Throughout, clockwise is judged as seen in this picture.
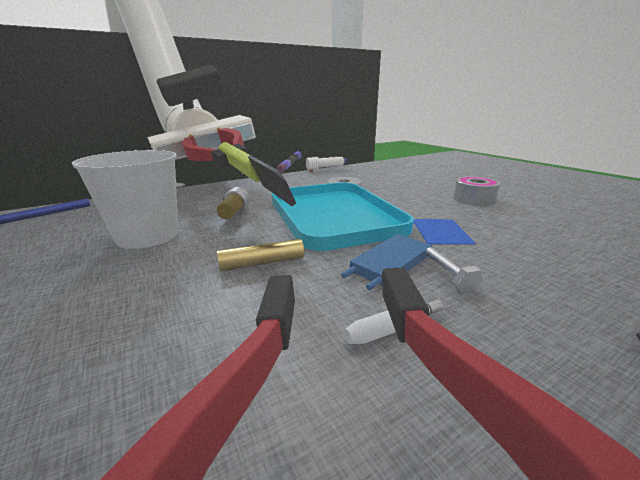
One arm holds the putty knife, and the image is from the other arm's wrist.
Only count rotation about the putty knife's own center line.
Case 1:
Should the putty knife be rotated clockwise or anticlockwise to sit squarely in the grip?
clockwise
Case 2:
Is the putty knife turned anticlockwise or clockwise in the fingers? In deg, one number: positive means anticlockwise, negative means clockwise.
12
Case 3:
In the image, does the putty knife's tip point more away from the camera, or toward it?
toward
